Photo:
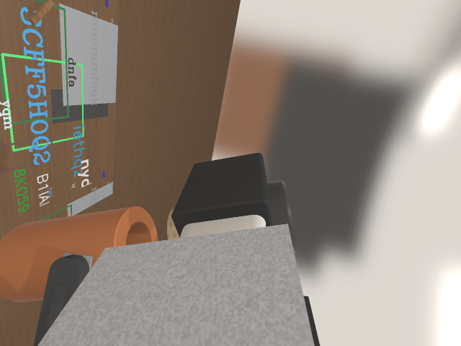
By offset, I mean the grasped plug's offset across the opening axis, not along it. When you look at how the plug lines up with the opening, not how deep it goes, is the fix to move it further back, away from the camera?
Yes

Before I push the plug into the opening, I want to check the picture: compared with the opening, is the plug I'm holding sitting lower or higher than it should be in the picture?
higher

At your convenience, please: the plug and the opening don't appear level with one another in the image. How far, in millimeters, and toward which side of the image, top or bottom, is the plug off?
Toward the top, 3 mm
